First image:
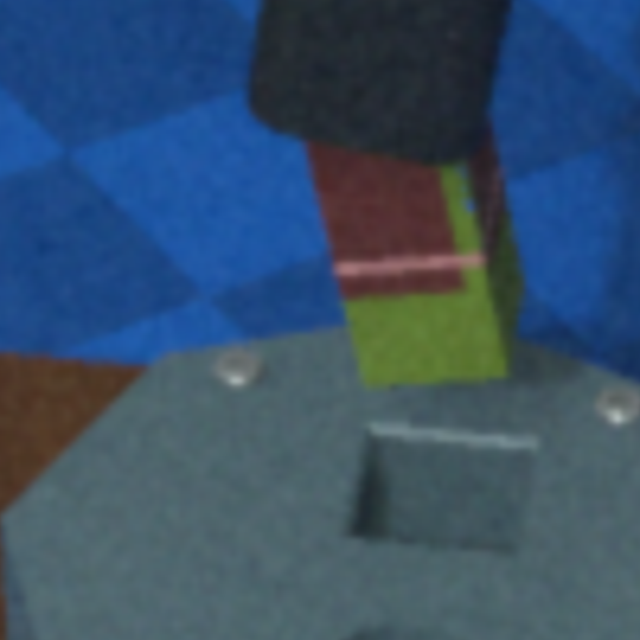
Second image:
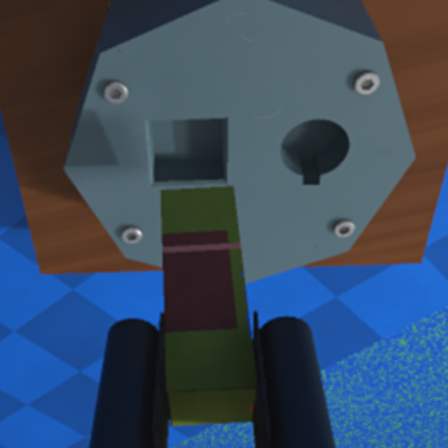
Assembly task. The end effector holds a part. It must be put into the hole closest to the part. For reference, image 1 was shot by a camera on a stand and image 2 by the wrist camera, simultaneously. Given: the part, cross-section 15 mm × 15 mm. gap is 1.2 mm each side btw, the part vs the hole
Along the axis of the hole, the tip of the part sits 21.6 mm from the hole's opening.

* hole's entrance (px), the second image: (187, 153)
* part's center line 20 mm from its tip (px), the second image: (203, 289)
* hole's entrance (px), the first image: (442, 487)
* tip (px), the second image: (197, 210)
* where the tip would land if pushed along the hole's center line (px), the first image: (440, 499)
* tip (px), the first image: (445, 337)
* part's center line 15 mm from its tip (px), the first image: (419, 220)
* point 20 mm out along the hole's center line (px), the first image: (447, 337)
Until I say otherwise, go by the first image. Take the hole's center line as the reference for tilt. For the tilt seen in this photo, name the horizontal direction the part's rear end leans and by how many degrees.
Left, 11.9°
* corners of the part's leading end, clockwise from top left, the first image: (384, 295), (526, 285), (508, 379), (364, 389)
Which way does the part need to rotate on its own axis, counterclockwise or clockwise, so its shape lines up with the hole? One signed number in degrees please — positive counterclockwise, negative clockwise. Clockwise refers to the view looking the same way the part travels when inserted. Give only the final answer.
0.0
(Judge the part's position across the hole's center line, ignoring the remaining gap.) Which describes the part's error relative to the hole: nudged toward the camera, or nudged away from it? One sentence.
It's nudged toward the camera.
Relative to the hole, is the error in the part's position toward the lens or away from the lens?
Toward the lens
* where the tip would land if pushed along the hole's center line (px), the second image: (195, 152)
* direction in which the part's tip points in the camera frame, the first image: [0.21, 0.65, 0.74]
